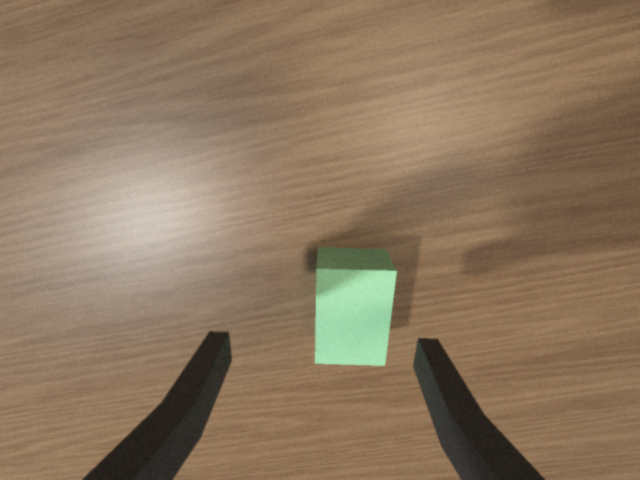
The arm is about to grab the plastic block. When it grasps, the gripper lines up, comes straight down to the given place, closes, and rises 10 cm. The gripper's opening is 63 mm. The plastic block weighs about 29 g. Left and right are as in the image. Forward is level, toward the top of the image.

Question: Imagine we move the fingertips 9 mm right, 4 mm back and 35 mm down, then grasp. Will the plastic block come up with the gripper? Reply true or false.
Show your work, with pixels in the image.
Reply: Open fingertips: (275, 300) and (413, 305)
Their height above the table: 9 mm
Way in: clear.
The fingers overlap it by 13 mm from their tips.
Width at the pads: 30 mm
Once gripped, the pads press on it head-on.
Weight: about 29 g
Center of mass: (351, 305), 0 mm horizontally from the middle of where it's gripped
The pads can hold that.
Answer: true
